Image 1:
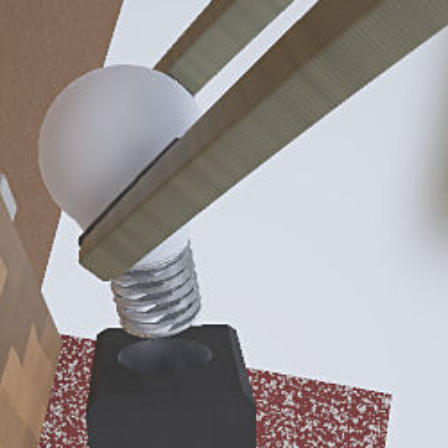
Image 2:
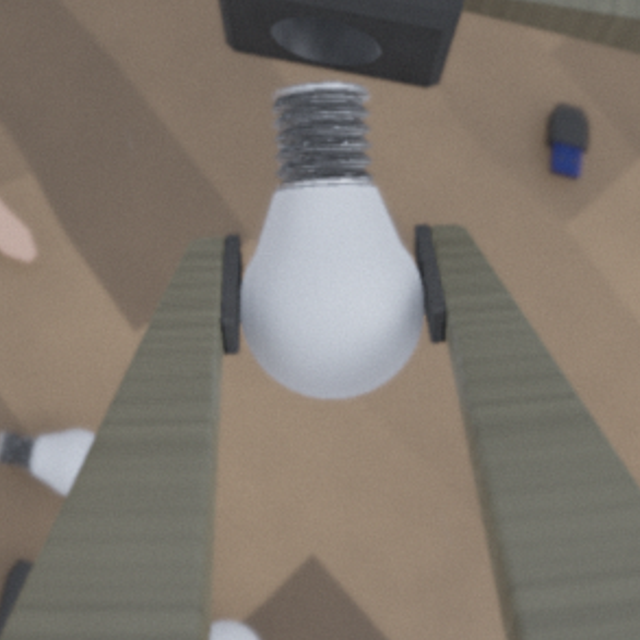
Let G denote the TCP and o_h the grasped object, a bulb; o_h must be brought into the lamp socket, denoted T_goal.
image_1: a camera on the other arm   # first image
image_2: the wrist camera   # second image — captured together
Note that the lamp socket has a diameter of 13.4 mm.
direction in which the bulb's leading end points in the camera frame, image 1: [0.15, 0.75, 0.64]
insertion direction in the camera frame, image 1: [0.01, 0.90, 0.43]
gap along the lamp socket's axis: 6.3 mm
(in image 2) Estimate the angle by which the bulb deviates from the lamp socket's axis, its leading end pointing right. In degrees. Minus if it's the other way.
-15
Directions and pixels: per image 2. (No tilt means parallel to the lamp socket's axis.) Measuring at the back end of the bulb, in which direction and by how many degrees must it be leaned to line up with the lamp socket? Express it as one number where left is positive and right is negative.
+15°
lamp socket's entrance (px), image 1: (165, 355)
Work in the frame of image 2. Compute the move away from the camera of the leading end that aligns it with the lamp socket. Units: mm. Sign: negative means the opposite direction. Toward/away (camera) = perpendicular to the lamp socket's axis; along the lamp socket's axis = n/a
-0.3
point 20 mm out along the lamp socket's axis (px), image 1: (160, 218)
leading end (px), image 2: (320, 91)
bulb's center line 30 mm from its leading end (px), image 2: (334, 345)
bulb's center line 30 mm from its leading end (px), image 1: (117, 117)
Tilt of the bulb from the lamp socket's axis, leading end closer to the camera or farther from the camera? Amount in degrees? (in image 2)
closer, 8°
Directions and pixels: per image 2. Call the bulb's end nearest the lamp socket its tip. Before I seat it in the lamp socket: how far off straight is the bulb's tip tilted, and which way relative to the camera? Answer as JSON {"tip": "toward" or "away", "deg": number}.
{"tip": "toward", "deg": 8}
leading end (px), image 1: (161, 314)
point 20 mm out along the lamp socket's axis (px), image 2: (291, 199)
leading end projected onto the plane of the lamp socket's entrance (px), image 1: (162, 356)
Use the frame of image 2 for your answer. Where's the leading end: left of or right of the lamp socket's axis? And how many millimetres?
right, 0.6 mm
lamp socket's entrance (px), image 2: (325, 42)
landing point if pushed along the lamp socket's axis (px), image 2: (330, 44)
